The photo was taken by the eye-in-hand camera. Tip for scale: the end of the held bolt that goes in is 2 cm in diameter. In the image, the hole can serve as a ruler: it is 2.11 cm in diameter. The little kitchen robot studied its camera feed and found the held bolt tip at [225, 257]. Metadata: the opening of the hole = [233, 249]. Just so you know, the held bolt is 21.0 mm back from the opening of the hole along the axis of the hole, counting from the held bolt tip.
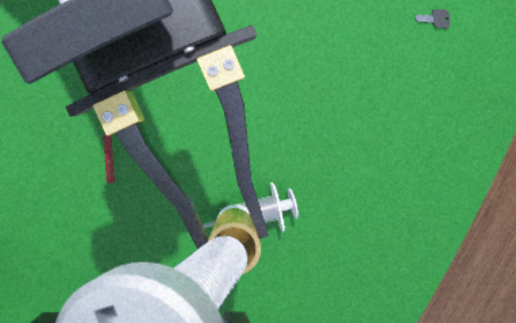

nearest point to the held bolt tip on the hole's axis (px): [233, 257]
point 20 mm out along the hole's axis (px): [233, 257]

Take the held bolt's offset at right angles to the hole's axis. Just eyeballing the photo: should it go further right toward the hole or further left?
It should go further right.

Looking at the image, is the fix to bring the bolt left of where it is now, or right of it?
The fix is to bring it right.
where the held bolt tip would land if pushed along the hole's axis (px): [226, 249]
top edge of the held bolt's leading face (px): [225, 237]
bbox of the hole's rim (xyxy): [211, 227, 255, 270]

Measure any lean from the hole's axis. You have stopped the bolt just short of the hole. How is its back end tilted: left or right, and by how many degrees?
Left, 8°

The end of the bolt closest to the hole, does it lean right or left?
It leans right.

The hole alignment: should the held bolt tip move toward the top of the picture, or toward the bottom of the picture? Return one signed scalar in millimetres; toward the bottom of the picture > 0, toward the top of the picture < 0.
-0.1

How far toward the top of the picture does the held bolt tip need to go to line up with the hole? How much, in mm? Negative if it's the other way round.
0.1
